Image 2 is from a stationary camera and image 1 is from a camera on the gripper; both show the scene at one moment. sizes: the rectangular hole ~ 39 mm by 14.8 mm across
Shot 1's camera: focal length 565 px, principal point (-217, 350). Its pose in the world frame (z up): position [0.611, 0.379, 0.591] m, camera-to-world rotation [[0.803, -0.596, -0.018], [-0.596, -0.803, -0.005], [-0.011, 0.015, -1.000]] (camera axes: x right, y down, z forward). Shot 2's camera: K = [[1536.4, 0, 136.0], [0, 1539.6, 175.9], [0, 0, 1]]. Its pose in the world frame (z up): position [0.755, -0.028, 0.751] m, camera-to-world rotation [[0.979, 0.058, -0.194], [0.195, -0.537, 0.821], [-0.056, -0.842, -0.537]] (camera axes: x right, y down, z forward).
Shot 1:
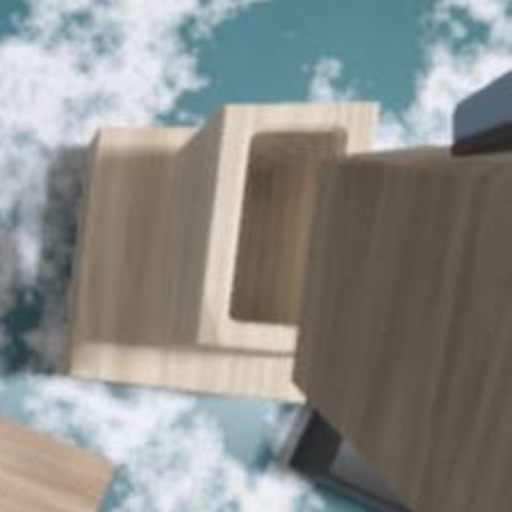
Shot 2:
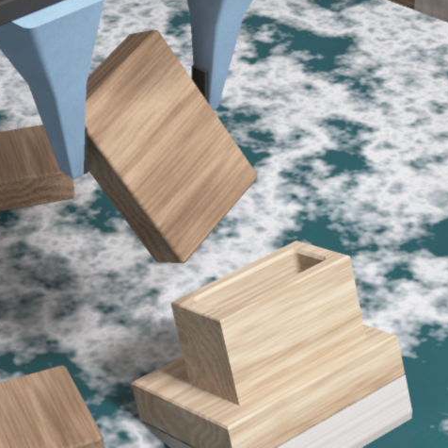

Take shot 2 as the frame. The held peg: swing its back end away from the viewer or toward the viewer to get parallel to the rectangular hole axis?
Away

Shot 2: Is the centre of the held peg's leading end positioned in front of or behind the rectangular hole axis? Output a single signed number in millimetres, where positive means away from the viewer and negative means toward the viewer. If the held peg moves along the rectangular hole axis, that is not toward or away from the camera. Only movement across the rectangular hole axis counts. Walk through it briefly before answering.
Shot 2: leading end at (208, 220), rectangular hole at (260, 278)
Shot 1: leading end at (358, 275), rectangular hole at (284, 227)
Let g be the gap along the axis, d the offset away from shot 2's camera, and s the offset to the right in shot 2
s ≈ -11.0 mm
In shot 2 it looks 19.5 mm out along the axis: 0.92 g + 0.39 d + 0.01 s = 19.5
In shot 1 it looks 11.3 mm across the axis (down is positive): -0.89 d - 0.46 s = 11.3
Solving: g = 24.3 mm, d = -7.0 mm
Answer: -7.0

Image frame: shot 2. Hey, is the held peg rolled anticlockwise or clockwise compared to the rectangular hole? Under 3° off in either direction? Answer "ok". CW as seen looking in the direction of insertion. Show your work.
Across its leading end, its midline runs from (172, 262) to (244, 179)
Matched to the rectangular hole, that would run from (167, 262) to (248, 179)
So it's rolled about 7° anticlockwise
Answer: Anticlockwise

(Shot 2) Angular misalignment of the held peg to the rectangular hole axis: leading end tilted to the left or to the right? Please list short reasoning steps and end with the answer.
Leading end at (208, 220)
50 mm back along its center line: (113, 86)
If it were straight, that would be at (171, 56)
The difference has a component of 62.8 px to the left
At about 3.59 px/mm, that's 62.8 / 3.59 = 17.5 mm
Its back end leans asin(17.5 / 50) = 20° that way, so its leading end points to the right
Answer: Right
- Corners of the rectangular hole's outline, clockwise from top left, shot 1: (252, 129), (343, 129), (318, 328), (228, 321)
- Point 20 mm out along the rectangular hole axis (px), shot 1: (350, 199)
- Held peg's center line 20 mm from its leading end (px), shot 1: (428, 307)
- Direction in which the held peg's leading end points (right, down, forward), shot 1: [0.41, -0.32, 0.85]
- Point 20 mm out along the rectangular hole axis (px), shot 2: (246, 217)
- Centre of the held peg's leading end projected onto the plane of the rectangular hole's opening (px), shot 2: (226, 295)
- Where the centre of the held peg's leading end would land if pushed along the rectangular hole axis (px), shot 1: (276, 292)

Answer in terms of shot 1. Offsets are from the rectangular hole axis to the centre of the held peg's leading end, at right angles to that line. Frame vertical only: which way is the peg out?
Toward the bottom

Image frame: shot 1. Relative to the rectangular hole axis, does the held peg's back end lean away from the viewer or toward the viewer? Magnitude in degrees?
14° toward
